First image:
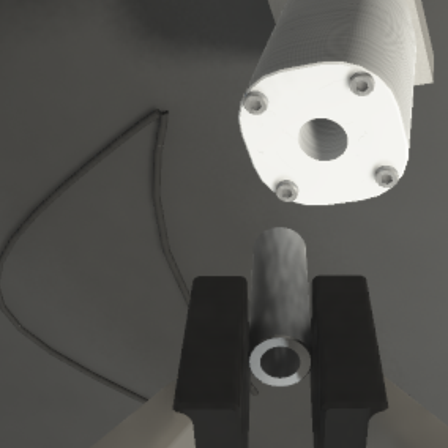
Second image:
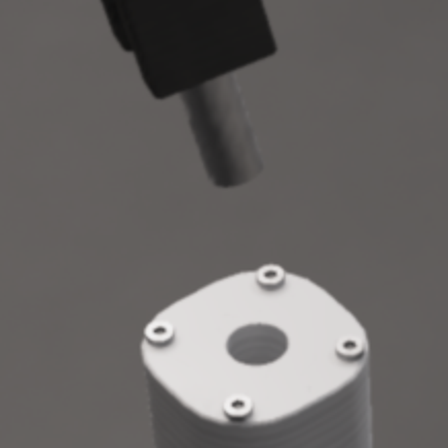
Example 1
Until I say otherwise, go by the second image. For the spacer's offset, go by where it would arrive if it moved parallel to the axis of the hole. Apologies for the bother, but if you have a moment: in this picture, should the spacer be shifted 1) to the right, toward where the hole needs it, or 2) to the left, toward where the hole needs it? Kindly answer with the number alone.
1
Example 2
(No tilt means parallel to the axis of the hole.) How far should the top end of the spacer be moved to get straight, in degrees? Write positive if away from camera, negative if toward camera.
-7°
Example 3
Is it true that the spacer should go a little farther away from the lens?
Yes
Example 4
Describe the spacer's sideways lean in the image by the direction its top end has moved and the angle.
Left, 12°
